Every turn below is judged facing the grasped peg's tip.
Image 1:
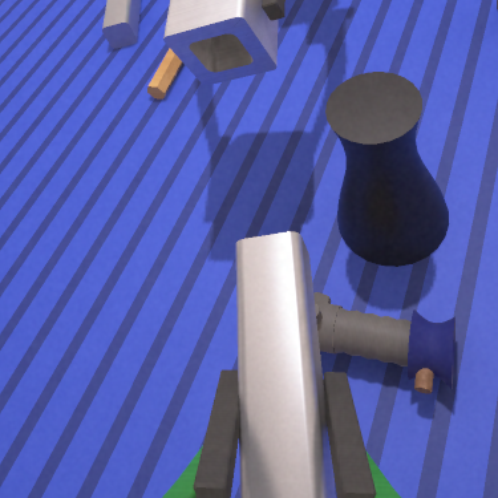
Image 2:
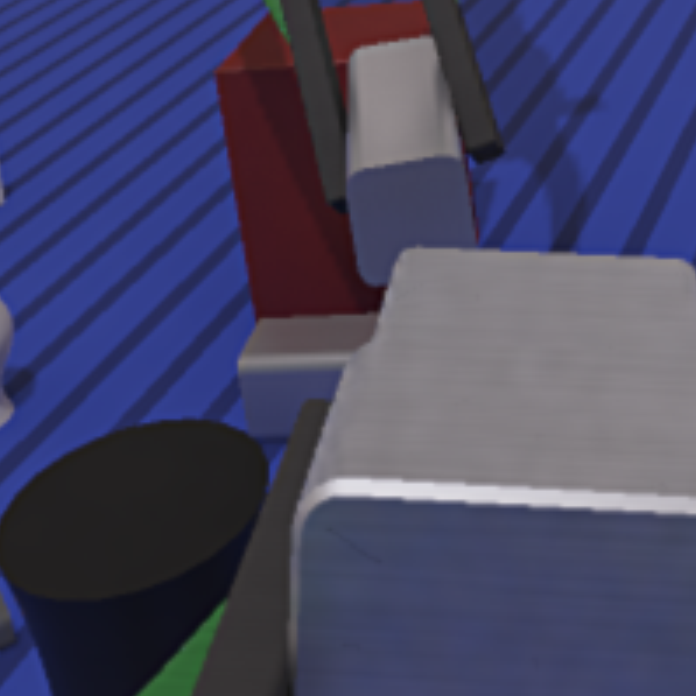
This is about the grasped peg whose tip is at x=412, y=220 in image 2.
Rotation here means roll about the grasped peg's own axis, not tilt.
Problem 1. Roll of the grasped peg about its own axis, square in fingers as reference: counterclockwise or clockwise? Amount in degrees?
12° clockwise
